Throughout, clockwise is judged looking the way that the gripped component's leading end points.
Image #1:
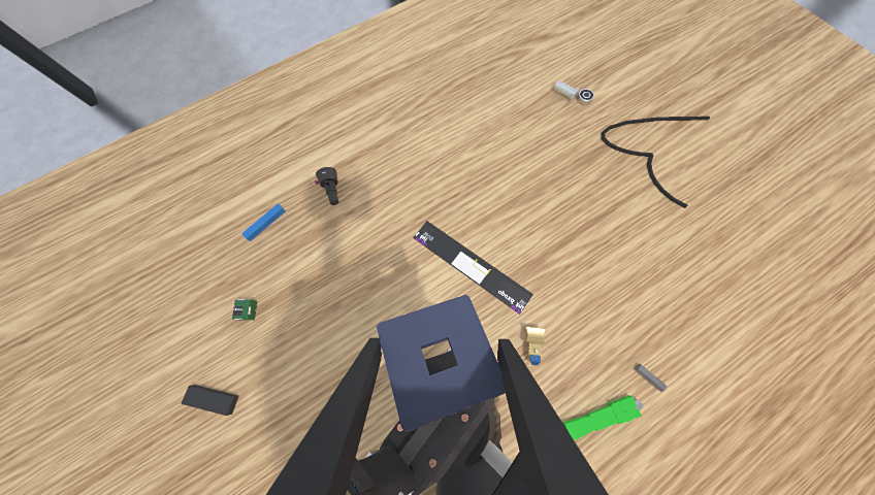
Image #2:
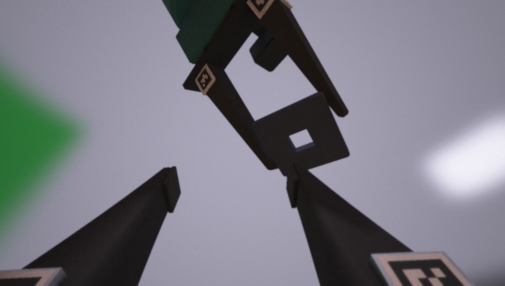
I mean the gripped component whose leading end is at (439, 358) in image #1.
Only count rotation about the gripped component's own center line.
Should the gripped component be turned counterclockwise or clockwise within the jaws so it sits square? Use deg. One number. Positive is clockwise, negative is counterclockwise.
20
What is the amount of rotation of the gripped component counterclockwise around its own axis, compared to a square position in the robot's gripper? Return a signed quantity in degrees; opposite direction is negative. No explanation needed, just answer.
20
